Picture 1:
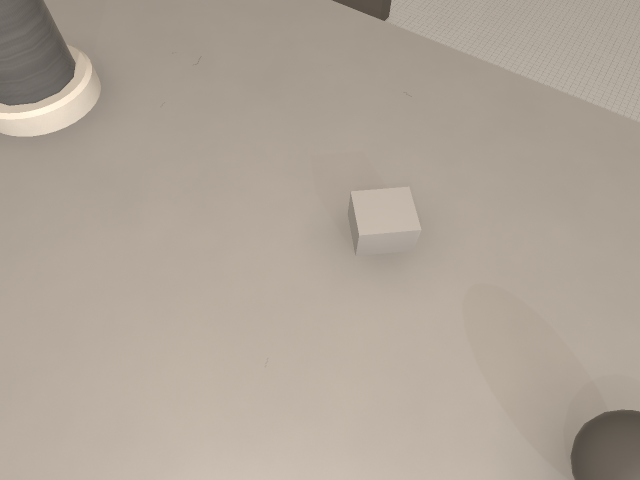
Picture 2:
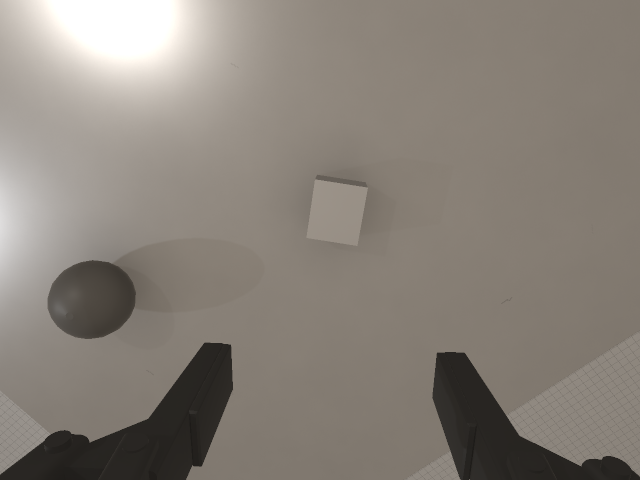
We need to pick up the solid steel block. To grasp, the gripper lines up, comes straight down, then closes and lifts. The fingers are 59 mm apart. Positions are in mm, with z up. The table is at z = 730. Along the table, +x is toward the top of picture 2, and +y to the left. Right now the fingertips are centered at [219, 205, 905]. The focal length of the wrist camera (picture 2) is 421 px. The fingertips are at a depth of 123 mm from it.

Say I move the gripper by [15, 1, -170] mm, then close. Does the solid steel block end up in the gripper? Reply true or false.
true

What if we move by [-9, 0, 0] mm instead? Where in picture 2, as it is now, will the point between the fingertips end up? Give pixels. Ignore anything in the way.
[332, 396]

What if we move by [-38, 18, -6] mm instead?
[278, 460]
